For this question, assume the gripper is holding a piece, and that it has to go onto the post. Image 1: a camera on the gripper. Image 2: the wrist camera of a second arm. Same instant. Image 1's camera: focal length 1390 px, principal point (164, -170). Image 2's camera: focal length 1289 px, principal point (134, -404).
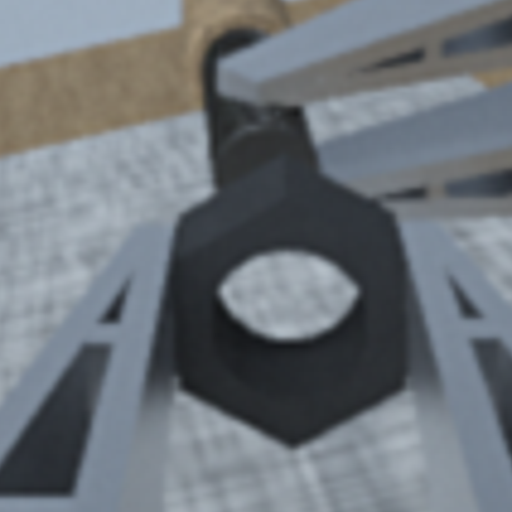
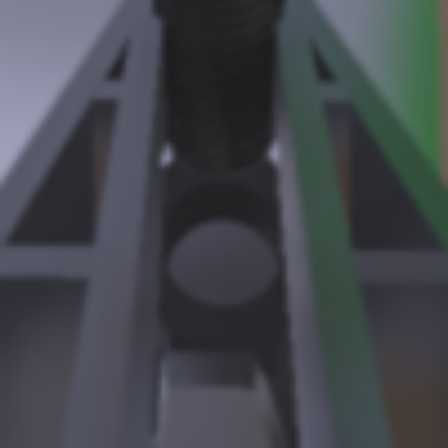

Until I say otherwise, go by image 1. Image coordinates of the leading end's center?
(288, 270)
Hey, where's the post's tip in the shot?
(266, 176)
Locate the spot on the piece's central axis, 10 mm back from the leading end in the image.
(289, 325)
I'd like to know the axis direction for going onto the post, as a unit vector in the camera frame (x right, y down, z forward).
[0.00, -0.13, 0.99]
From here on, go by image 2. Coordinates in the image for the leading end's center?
(222, 240)
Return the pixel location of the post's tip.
(220, 121)
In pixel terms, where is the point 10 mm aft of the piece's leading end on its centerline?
(223, 279)
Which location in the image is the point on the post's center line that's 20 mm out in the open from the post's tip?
(222, 228)
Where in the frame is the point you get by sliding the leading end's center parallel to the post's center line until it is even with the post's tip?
(220, 123)
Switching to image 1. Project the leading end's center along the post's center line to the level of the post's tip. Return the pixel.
(268, 177)
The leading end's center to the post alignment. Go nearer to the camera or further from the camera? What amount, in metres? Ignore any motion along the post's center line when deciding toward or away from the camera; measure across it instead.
Nearer, 0.0001 m
